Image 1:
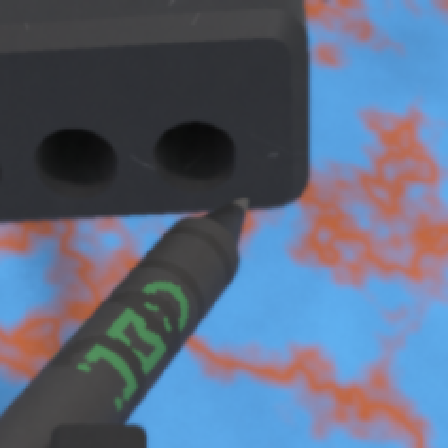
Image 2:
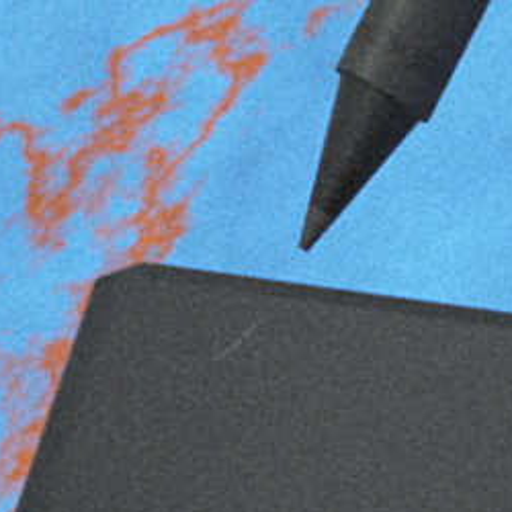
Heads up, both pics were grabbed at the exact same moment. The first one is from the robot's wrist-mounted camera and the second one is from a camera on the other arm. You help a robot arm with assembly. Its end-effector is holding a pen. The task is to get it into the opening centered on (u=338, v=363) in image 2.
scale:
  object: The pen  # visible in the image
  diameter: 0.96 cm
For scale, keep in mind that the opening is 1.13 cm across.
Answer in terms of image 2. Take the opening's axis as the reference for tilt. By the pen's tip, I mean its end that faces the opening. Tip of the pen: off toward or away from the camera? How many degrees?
Away, 22°
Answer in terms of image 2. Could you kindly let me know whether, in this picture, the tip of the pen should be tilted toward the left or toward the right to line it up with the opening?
The tip should be tilted toward the right.
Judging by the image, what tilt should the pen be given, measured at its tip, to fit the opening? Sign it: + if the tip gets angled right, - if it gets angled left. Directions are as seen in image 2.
10°
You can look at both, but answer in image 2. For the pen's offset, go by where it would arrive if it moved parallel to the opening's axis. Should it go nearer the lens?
Yes
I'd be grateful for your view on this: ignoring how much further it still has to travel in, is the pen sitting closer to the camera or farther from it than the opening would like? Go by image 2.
farther
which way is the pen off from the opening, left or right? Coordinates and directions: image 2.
left
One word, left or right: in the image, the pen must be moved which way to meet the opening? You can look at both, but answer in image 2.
right
